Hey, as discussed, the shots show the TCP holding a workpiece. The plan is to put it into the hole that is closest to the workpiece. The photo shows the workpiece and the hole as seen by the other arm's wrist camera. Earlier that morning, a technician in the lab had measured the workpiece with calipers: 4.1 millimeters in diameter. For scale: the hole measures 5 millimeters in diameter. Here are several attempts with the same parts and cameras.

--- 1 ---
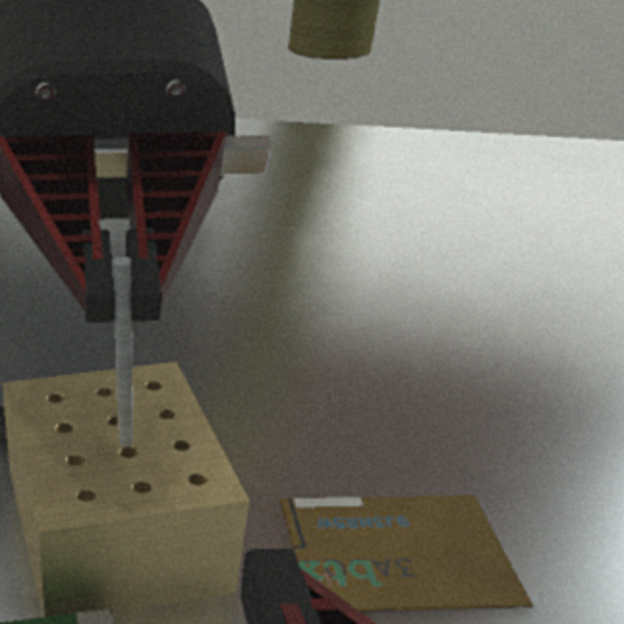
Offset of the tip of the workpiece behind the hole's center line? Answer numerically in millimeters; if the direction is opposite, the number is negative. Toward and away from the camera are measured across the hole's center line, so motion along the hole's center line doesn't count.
1.5
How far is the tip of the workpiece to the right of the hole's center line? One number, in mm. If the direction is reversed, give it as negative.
-0.8
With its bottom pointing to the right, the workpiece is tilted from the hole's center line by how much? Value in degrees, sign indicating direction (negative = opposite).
2
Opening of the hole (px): (128, 452)
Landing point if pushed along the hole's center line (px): (126, 449)

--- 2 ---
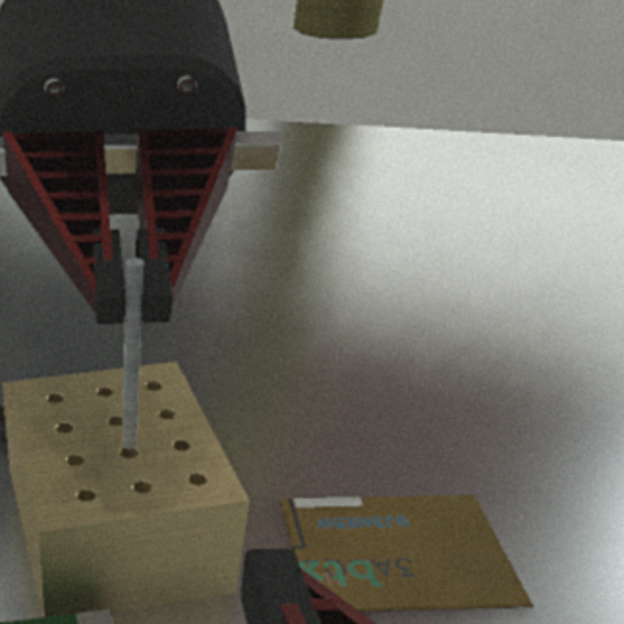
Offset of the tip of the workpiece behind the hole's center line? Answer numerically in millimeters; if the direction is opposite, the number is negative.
-0.1
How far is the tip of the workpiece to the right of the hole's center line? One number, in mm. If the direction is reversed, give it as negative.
0.1
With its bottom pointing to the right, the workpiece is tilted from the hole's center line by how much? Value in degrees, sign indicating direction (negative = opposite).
0
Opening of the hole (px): (128, 452)
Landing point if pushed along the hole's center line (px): (129, 452)

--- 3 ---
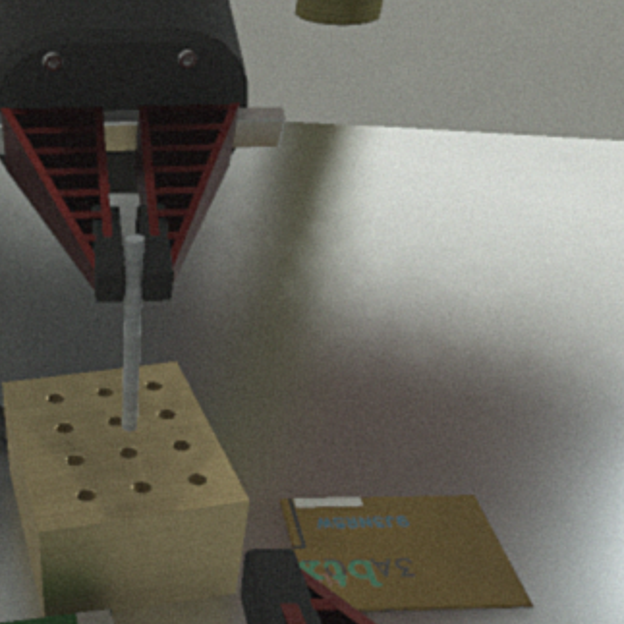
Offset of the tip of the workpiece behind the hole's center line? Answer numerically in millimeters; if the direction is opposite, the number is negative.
0.0
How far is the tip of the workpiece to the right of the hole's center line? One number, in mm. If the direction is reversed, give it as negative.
0.0
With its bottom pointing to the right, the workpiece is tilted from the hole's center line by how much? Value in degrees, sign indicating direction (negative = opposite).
0
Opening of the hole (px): (128, 452)
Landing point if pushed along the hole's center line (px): (128, 452)

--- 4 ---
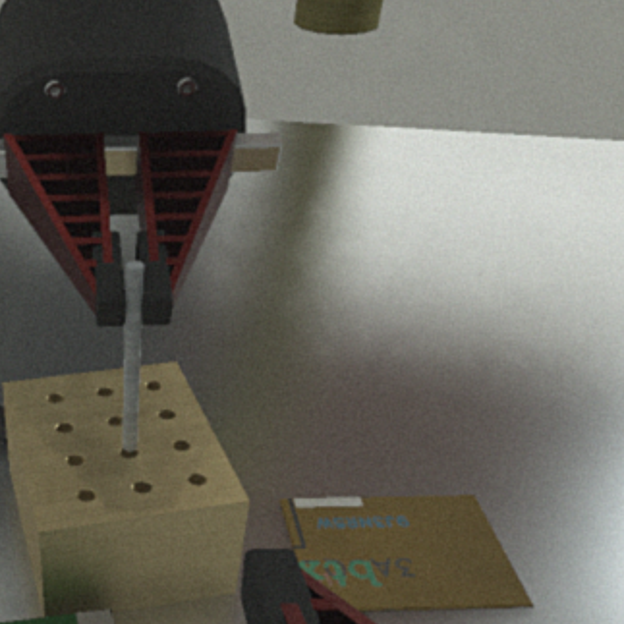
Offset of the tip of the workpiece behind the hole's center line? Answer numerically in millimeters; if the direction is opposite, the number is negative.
0.2
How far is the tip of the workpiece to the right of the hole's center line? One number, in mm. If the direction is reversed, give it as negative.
0.2
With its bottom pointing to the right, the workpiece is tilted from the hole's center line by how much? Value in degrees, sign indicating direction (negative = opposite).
0
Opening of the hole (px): (128, 452)
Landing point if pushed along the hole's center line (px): (129, 451)

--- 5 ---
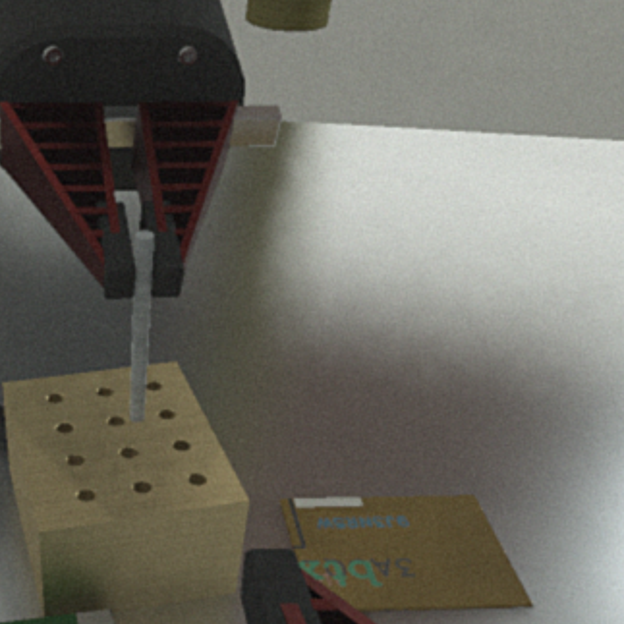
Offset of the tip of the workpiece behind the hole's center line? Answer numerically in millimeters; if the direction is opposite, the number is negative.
1.9
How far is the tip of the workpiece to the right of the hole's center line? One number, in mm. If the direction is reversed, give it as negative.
1.9
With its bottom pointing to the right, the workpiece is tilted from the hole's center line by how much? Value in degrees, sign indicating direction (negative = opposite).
0
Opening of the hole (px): (128, 452)
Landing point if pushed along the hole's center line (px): (135, 448)

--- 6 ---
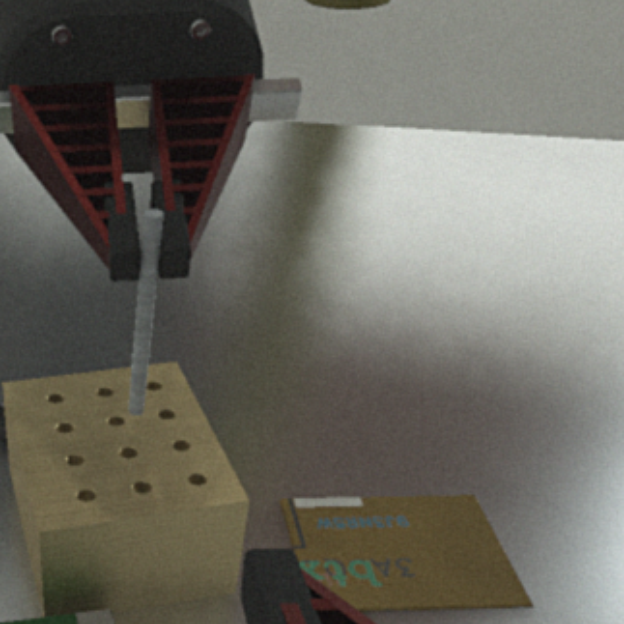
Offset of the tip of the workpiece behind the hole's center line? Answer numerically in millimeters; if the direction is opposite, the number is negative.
-2.5
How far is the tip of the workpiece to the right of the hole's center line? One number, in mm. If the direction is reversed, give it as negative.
1.5
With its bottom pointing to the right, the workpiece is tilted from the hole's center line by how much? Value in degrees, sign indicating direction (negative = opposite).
-3
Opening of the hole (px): (128, 452)
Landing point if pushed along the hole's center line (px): (134, 458)

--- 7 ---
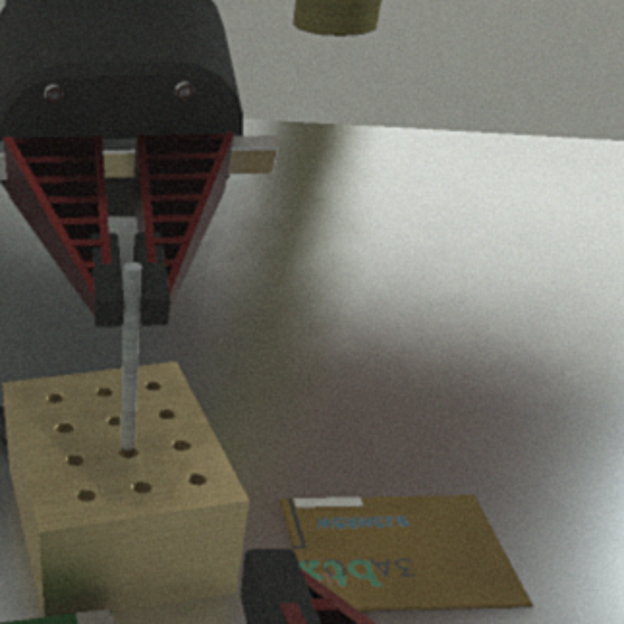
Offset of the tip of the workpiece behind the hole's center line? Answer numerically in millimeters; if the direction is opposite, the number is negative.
2.9
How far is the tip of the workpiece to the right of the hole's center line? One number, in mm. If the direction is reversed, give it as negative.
-0.3
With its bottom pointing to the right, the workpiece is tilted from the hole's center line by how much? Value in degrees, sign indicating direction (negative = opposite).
0
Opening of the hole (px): (128, 452)
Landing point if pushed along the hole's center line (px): (128, 445)
